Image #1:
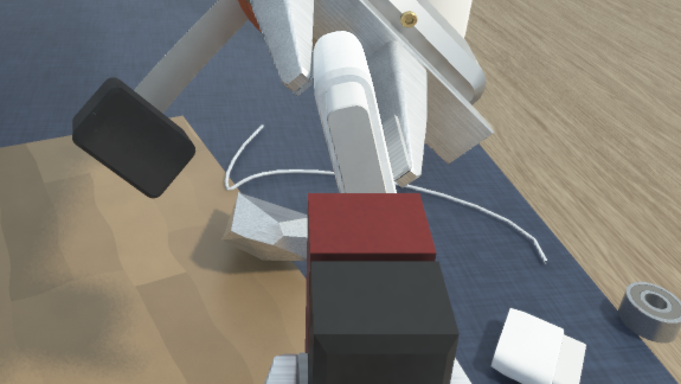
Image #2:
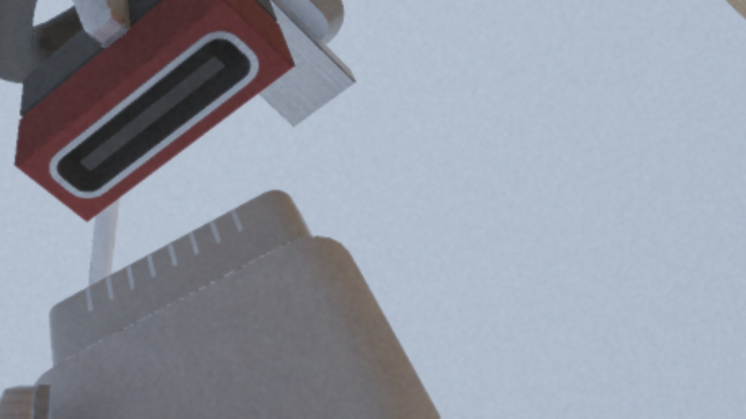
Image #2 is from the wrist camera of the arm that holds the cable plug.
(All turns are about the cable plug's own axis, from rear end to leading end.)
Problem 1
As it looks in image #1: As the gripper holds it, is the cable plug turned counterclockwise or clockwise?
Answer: clockwise
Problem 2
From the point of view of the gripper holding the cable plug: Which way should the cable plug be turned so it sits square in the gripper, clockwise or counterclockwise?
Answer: clockwise
